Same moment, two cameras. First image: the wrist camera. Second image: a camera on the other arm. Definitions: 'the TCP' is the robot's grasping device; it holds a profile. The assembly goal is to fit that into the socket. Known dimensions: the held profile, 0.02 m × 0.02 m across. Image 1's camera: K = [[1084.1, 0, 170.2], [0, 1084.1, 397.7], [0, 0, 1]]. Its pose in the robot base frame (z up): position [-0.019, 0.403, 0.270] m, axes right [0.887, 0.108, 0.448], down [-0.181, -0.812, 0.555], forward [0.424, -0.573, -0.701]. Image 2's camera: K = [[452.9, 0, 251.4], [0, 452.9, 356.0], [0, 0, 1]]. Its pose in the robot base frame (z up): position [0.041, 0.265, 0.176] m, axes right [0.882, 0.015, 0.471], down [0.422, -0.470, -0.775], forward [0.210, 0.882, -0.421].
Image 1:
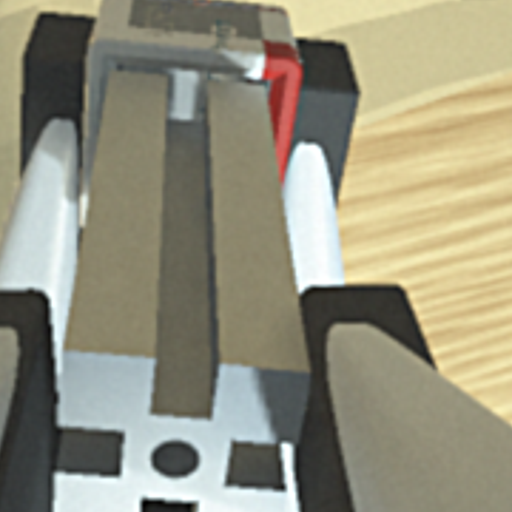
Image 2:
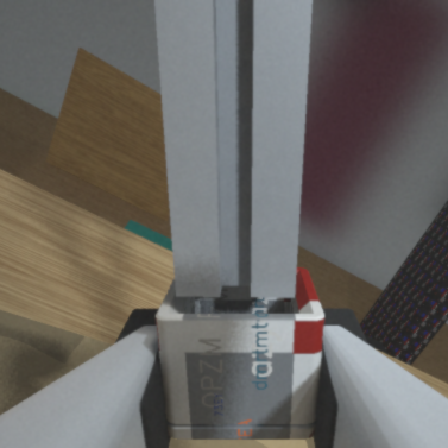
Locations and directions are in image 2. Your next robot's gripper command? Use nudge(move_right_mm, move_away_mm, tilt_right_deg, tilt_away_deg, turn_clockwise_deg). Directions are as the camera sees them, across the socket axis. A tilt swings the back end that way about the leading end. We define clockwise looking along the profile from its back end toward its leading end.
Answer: nudge(0.8, -0.8, -1, 0, 0)
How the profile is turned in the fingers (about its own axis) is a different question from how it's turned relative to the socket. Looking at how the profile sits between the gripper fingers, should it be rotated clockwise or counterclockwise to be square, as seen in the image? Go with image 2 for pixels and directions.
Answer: Counterclockwise
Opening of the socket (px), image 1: (185, 150)
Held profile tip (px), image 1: (179, 150)
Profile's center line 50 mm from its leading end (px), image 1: (176, 354)
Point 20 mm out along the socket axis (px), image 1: (183, 215)
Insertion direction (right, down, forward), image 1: [0.02, -0.57, 0.82]
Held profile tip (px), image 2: (237, 277)
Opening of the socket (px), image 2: (241, 288)
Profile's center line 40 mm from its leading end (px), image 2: (235, 14)
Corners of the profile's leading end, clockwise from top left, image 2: (190, 261), (286, 262), (294, 297), (176, 296)
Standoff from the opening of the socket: 1.9 mm
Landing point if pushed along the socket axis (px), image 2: (237, 287)
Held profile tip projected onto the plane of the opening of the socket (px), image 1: (180, 145)
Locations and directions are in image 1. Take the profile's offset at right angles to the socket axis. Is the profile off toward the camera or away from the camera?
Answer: toward the camera
